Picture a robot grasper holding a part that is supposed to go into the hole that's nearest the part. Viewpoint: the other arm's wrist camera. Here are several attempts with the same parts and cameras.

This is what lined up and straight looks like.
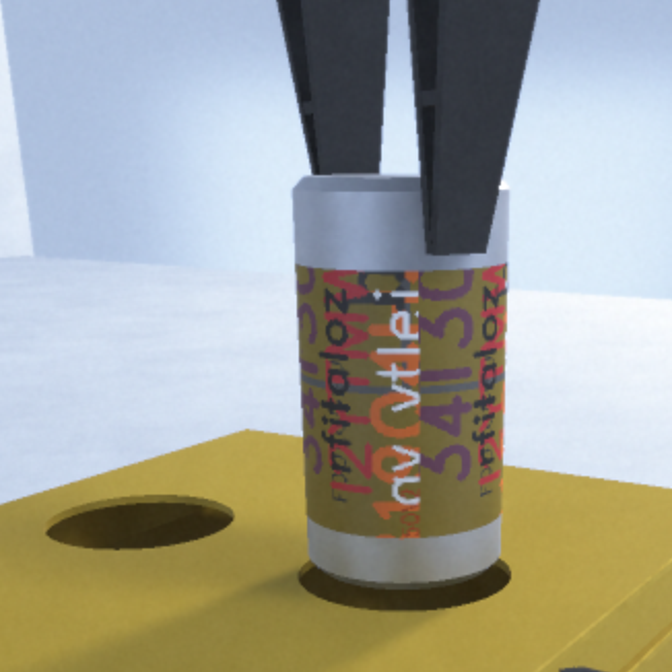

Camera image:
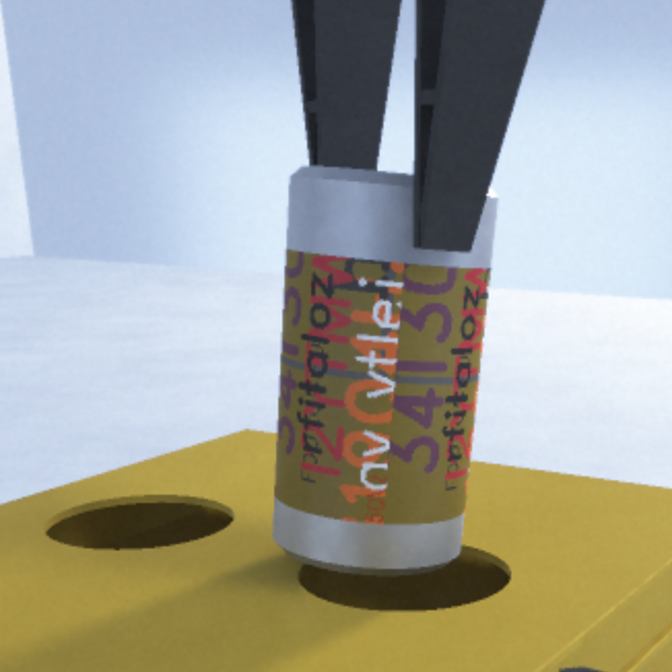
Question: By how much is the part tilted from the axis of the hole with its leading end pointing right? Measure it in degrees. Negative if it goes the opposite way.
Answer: -6

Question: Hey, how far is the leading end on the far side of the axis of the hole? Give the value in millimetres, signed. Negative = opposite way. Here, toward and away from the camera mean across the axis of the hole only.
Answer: 5.4

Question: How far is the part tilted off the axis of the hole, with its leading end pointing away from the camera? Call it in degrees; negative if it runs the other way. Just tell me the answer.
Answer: -3

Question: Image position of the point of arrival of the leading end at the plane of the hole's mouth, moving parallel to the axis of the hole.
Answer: (366,564)

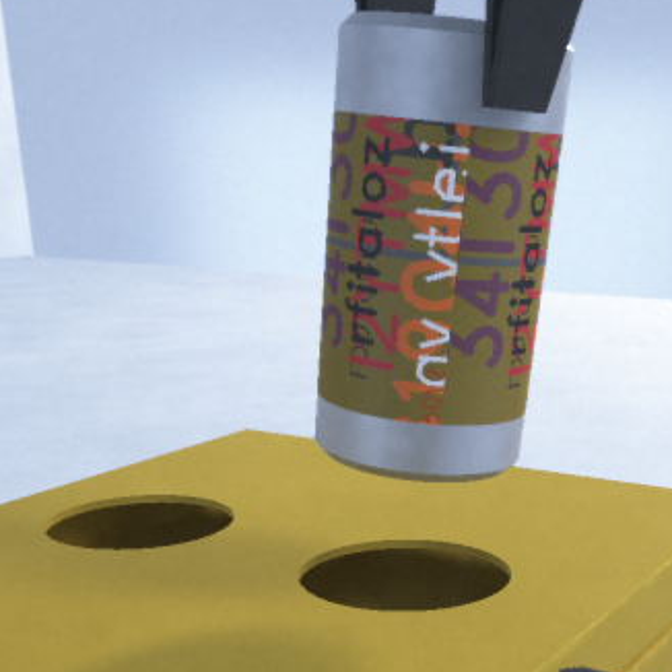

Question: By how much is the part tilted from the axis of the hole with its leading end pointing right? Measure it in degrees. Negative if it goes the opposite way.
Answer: -6

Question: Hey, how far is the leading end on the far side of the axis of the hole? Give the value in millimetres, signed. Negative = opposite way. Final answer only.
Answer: -6.0

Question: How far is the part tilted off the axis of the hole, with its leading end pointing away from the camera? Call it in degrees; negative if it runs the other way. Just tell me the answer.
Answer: 1

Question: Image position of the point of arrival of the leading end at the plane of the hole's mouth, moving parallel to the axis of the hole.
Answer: (416,583)

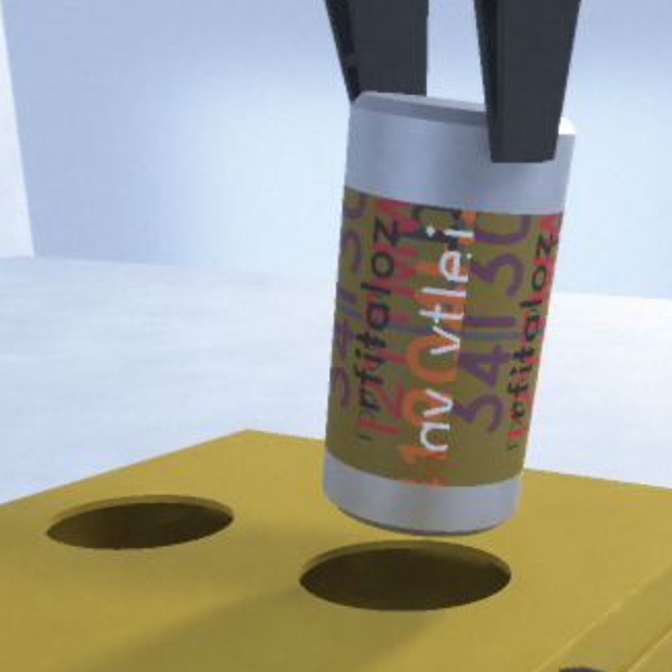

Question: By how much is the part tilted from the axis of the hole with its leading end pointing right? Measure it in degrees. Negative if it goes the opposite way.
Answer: -6

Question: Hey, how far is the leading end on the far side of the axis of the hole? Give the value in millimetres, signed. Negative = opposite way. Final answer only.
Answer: 0.1

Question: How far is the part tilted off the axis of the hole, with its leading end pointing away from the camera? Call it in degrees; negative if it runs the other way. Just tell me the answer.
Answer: 4

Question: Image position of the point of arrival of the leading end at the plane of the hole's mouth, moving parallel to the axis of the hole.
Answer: (419,572)

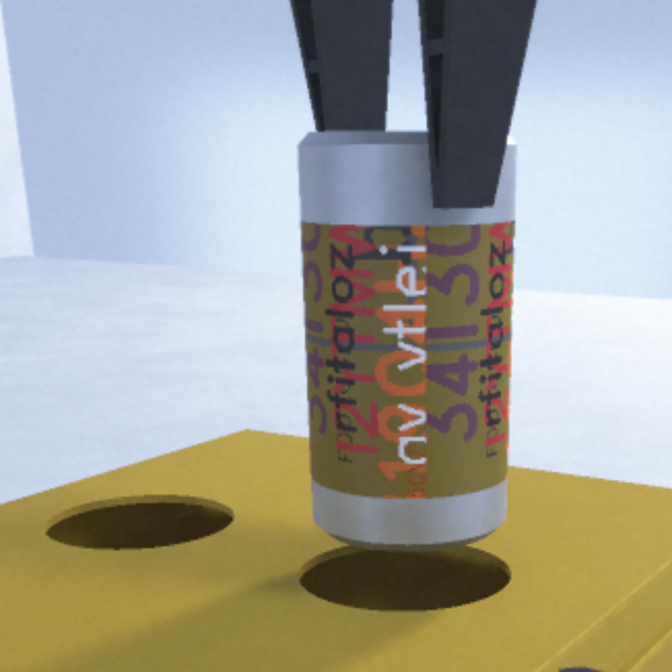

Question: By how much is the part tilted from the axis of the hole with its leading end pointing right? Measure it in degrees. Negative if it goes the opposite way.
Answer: 0

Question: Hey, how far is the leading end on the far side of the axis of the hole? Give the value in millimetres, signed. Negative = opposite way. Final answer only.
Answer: 1.3

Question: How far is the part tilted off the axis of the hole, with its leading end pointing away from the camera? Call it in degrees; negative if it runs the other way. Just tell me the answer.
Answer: 0

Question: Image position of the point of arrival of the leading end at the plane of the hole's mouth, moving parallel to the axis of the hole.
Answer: (410,570)
